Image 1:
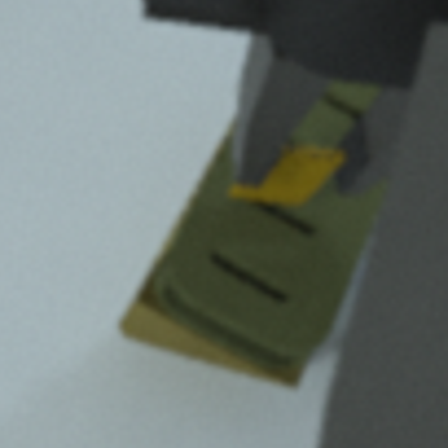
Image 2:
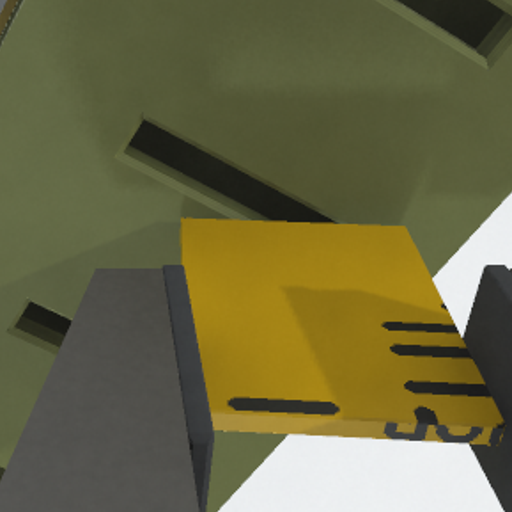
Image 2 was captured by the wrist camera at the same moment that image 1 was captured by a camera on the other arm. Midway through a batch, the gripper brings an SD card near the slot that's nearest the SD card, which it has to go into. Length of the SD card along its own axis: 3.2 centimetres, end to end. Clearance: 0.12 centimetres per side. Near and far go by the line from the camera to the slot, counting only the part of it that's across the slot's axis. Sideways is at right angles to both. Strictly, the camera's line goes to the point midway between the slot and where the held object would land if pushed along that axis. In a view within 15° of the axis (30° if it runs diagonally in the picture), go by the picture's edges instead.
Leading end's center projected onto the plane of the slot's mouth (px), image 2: (288, 221)
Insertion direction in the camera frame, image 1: [-0.39, 0.60, 0.70]
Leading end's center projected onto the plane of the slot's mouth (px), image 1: (263, 201)
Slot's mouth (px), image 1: (281, 211)
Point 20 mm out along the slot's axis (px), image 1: (306, 182)
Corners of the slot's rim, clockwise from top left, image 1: (248, 186), (319, 227), (314, 237), (243, 196)
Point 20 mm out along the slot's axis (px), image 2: (264, 297)
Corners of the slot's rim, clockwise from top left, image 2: (144, 121), (348, 230), (323, 260), (122, 155)

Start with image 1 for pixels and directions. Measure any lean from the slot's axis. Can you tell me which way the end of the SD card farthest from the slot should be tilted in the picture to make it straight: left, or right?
Left

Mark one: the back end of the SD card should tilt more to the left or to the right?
left
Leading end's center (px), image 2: (290, 229)

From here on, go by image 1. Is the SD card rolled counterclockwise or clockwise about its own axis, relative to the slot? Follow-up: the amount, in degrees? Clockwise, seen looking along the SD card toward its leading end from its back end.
Counterclockwise, 29°

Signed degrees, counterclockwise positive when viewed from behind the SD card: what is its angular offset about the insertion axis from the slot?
+29
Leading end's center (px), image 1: (265, 198)
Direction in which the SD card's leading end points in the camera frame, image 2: [0.08, -0.52, 0.85]
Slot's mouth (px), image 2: (237, 193)
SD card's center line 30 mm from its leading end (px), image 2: (339, 411)

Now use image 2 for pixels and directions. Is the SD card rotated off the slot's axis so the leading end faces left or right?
Right

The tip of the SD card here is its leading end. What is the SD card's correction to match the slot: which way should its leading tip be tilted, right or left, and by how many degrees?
Left, 2 degrees
